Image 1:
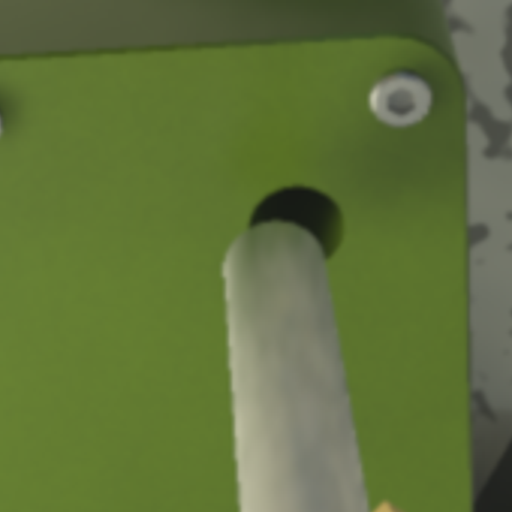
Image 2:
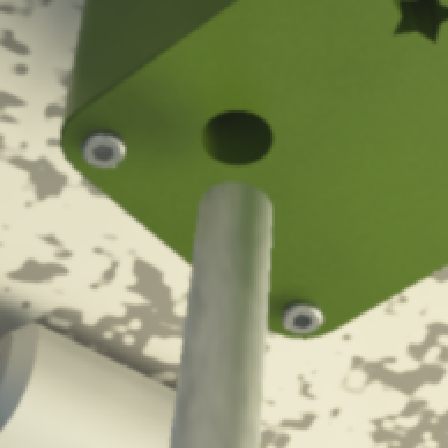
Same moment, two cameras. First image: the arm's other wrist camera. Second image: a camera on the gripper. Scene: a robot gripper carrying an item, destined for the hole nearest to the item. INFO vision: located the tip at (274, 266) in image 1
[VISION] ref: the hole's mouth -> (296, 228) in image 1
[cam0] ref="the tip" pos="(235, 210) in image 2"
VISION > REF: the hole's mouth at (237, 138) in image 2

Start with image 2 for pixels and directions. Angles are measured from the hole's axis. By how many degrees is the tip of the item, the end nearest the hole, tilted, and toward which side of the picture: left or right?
3° to the right

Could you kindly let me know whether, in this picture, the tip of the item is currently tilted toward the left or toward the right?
The tip is tilted toward the right.

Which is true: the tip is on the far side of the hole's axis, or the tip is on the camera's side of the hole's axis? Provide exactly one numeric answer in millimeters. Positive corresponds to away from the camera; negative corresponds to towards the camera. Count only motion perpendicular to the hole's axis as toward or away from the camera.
2.7

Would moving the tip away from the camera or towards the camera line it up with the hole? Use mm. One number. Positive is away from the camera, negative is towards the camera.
-2.7

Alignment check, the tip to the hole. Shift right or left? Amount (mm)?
Right, 0.1 mm

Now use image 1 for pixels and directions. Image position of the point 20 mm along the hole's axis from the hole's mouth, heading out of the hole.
(306, 372)

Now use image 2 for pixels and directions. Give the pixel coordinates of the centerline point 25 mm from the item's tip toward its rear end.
(218, 402)

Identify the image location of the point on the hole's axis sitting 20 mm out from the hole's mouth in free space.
(236, 270)

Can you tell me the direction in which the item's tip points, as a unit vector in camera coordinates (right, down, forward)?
[0.09, -0.49, 0.87]

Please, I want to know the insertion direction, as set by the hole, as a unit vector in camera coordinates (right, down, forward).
[0.03, -0.49, 0.87]

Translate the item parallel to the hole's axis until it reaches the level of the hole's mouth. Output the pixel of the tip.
(236, 156)

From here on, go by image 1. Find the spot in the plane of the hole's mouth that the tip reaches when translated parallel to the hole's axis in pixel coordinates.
(272, 210)
